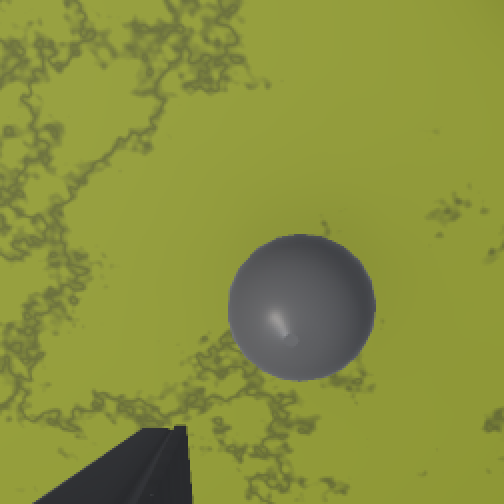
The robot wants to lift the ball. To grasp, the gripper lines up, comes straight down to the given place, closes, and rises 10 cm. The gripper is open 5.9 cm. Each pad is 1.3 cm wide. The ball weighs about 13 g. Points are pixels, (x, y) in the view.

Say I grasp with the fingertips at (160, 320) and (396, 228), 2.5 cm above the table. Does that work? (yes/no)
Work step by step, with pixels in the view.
Way in: clear.
The fingers overlap it by 0.9 cm from their tips.
They meet a corner or a slope.
That's too steep for friction to hold.
Answer: no
